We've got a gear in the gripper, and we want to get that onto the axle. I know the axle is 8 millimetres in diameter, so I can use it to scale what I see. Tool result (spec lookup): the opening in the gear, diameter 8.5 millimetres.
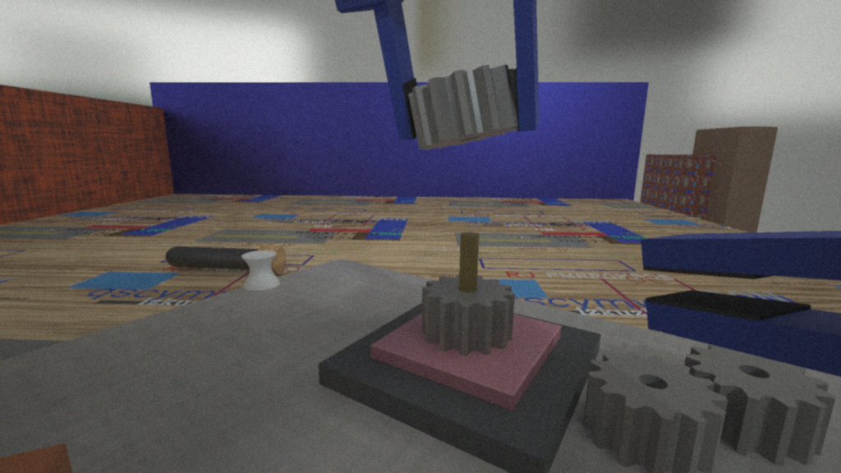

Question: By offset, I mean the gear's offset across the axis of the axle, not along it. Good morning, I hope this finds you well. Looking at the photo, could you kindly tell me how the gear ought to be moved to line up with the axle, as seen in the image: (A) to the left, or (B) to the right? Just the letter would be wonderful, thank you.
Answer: B
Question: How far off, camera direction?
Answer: 6.1 mm too close to the camera.
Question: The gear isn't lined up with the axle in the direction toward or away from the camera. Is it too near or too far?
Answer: Too near
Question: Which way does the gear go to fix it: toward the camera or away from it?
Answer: Away from the camera, 6.1 mm.
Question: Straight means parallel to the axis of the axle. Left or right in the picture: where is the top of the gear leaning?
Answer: Left
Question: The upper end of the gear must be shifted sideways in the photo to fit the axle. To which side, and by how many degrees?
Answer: Right, 12.3°
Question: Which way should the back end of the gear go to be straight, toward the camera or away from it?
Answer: Toward the camera, by 3.4°.
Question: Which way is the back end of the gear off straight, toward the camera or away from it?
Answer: Away from the camera, by 3.4°.
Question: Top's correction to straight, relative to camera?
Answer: 3.4° toward the camera.
